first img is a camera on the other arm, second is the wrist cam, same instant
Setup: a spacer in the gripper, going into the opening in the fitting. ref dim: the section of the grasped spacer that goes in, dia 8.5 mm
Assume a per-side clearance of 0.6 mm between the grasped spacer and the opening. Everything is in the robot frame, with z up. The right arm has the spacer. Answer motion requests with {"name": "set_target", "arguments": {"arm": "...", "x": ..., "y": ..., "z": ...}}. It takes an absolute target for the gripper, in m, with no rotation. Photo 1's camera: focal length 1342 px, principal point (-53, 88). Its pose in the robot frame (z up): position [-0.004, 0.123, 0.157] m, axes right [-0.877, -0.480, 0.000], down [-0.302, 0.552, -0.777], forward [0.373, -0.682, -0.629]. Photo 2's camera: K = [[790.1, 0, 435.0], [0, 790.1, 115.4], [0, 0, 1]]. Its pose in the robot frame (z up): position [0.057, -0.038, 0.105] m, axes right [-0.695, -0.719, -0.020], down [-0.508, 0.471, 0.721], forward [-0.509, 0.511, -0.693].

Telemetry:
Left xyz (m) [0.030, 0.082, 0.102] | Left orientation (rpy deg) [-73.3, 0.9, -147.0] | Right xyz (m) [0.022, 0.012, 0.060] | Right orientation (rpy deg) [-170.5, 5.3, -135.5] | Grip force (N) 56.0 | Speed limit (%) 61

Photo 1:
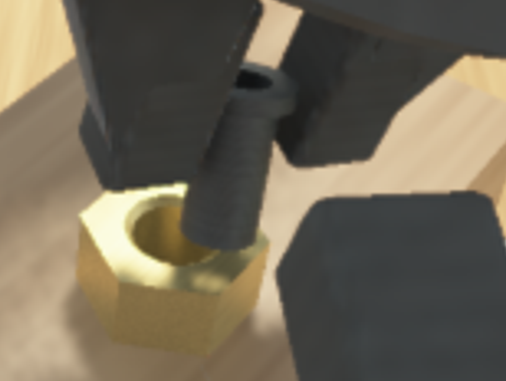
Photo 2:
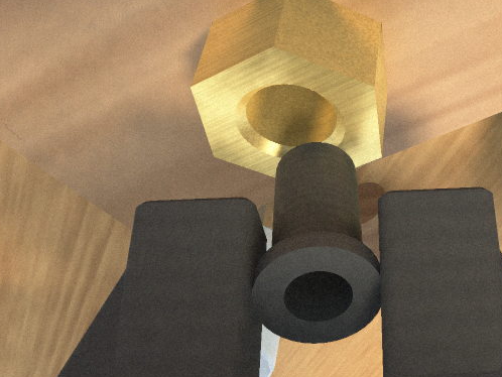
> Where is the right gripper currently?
[0.022, 0.012, 0.060]
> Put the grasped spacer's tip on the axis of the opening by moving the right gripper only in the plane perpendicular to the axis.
{"name": "set_target", "arguments": {"arm": "right", "x": 0.027, "y": 0.011, "z": 0.060}}
